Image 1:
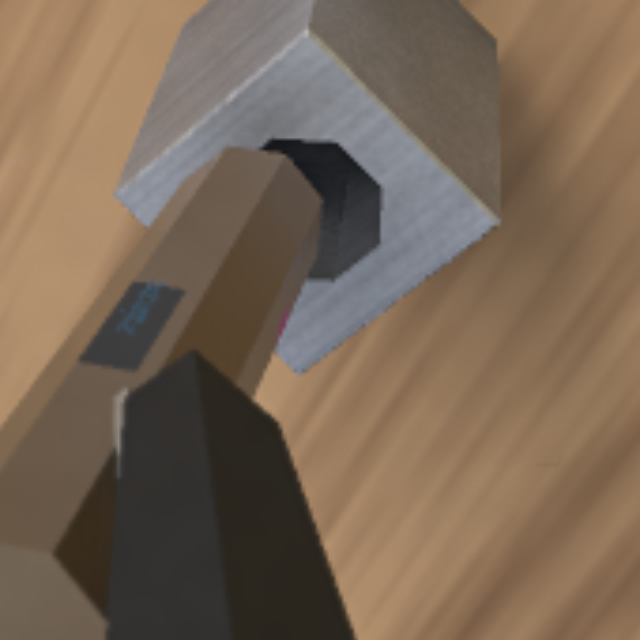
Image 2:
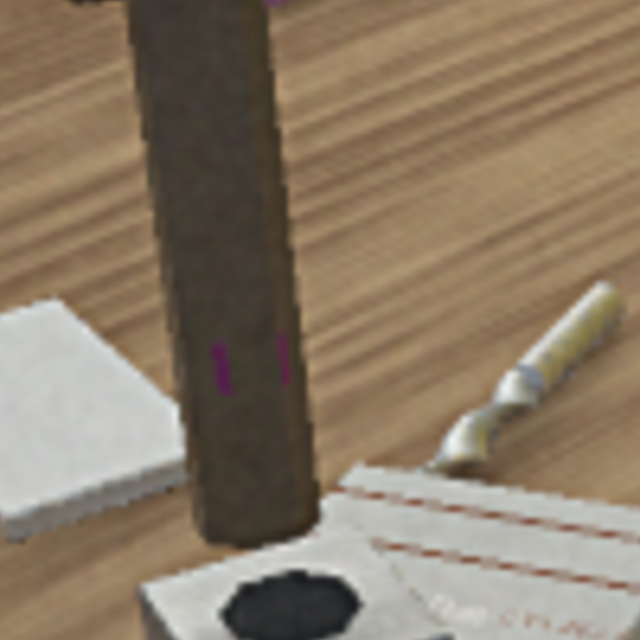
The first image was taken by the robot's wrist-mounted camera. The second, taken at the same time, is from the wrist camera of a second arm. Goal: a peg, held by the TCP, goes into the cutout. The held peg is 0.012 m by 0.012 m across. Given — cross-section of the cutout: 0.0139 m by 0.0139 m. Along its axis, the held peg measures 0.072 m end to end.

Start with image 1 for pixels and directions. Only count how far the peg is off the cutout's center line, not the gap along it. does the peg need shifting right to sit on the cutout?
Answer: yes
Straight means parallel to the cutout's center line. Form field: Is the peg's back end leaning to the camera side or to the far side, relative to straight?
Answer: The back end leans 8° to the camera side.
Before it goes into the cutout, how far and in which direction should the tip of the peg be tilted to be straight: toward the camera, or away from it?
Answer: 8° toward the camera
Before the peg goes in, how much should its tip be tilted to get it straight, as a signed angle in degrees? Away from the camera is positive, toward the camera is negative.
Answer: -8°
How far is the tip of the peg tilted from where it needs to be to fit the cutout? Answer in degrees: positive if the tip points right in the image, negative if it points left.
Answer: +5°
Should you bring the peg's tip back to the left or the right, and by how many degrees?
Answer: The left, 5°
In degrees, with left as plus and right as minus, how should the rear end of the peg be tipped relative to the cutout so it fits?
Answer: -5°
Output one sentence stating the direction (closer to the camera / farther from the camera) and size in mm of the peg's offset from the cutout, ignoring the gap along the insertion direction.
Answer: The peg is 2 mm closer to the camera.
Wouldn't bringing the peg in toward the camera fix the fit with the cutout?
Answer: No
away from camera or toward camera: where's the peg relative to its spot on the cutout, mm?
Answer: toward camera, 2 mm
